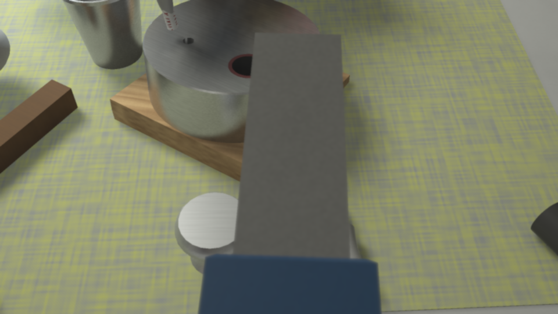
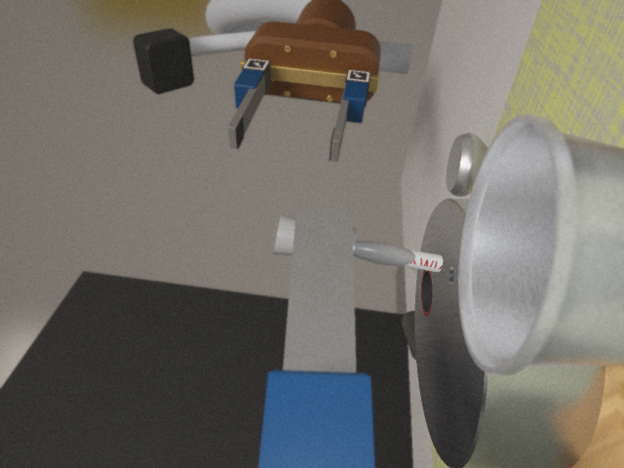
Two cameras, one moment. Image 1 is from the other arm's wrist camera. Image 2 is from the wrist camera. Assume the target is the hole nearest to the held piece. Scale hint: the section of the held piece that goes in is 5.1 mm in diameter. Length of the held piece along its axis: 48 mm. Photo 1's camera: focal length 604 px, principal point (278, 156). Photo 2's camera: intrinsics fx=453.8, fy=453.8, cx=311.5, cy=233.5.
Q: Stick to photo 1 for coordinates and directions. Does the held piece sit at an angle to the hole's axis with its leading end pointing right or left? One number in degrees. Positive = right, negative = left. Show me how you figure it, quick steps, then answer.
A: Leading end at (172, 27)
10 mm back along its center line: (167, 8)
If it were straight, that would be at (171, 7)
The difference has a component of 4.1 px left
At about 2.27 px/mm, that's 4.1 / 2.27 = 1.8 mm
Its back end leans asin(1.8 / 10) = 10° that way, so its leading end points right
Final answer: 10
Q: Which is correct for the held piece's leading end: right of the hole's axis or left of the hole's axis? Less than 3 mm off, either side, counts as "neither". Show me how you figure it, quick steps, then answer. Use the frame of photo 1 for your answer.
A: Leading end at (172, 27), hole at (188, 40)
Gap along the axis ≈ 5.4 mm
Pushed straight in, it lands at (173, 37)
Its miss has a component of 14.4 px left
Scale that way ≈ 2.18 px/mm
Offset = 14.4 / 2.18 = 6.6 mm
Final answer: left
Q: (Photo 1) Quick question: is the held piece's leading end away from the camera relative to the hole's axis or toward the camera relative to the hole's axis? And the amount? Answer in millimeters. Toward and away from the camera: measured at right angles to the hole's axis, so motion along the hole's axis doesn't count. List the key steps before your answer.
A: Photo 1: leading end at (172, 27), hole at (188, 40)
Photo 2: leading end at (439, 263), hole at (451, 275)
Let g be the gap along the axis, d the offset away from photo 1's camera, and s the offset to the right in photo 1
s ≈ -6.6 mm
In photo 1 it looks 6.4 mm out along the axis: 0.84 g + 0.54 d + 0.01 s = 6.4
In photo 2 it looks 3.4 mm out along the axis: 0.96 g - 0.22 d + 0.17 s = 3.4
Solving: g = 5.5 mm, d = 3.4 mm
Final answer: away, 3.4 mm
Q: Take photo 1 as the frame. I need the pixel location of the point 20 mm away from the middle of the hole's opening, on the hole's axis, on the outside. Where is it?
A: (185, 1)
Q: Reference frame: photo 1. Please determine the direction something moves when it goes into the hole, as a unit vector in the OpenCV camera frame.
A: [-0.05, 0.72, 0.69]
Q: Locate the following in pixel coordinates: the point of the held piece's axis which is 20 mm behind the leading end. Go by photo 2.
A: (372, 251)
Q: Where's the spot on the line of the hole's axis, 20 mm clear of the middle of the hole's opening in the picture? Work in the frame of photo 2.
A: (385, 273)
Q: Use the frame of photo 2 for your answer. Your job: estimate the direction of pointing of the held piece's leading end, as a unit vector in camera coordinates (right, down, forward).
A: [0.98, 0.18, 0.07]
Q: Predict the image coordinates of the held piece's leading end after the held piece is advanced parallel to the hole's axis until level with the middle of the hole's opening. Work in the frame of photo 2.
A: (458, 264)
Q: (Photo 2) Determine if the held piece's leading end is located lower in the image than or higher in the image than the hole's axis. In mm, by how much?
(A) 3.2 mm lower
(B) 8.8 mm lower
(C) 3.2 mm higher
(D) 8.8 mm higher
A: C
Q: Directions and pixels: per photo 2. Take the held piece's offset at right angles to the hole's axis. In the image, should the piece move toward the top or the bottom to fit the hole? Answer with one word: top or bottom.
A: bottom
